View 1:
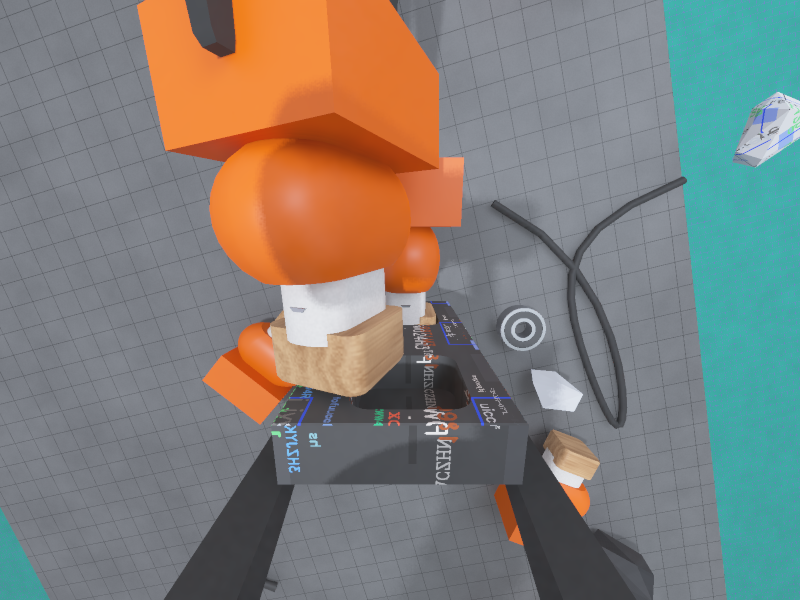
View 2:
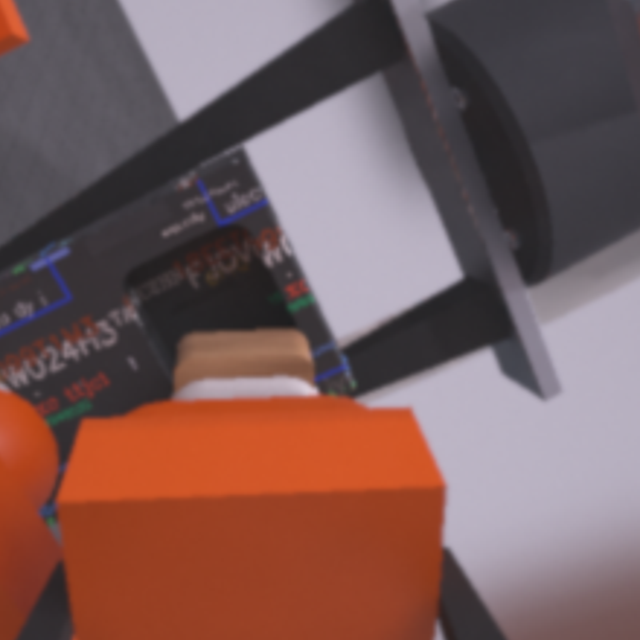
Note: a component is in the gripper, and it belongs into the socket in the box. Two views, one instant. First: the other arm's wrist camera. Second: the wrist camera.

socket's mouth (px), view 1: (408, 377)
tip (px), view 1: (344, 366)
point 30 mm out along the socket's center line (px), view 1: (409, 273)
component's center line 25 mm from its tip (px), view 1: (337, 280)
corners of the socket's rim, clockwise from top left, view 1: (361, 355), (453, 355), (476, 409), (345, 409)
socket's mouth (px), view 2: (210, 310)
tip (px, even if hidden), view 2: (244, 388)
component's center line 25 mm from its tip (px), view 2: (247, 441)
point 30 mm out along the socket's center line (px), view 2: (205, 359)
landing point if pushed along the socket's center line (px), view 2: (244, 383)
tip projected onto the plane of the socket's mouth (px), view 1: (345, 376)
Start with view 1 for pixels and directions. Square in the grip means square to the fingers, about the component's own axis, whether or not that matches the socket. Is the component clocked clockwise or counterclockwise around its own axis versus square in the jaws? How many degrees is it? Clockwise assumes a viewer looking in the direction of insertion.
0.0°
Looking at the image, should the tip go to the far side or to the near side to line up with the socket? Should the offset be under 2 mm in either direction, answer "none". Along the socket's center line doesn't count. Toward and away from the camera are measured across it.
near side
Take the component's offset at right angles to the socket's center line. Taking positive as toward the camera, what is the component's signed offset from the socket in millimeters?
-2.6 mm
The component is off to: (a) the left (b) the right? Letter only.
a
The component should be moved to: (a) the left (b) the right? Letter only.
b
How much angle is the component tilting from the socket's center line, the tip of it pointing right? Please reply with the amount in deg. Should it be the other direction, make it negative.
1.8
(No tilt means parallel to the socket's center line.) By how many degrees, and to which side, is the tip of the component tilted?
1.8° to the right
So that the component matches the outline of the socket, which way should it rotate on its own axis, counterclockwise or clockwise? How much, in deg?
counterclockwise, 24.4°
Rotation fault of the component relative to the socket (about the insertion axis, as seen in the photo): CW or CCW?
CW
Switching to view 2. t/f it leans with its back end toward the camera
false
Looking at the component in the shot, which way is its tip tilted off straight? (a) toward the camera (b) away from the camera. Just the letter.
a
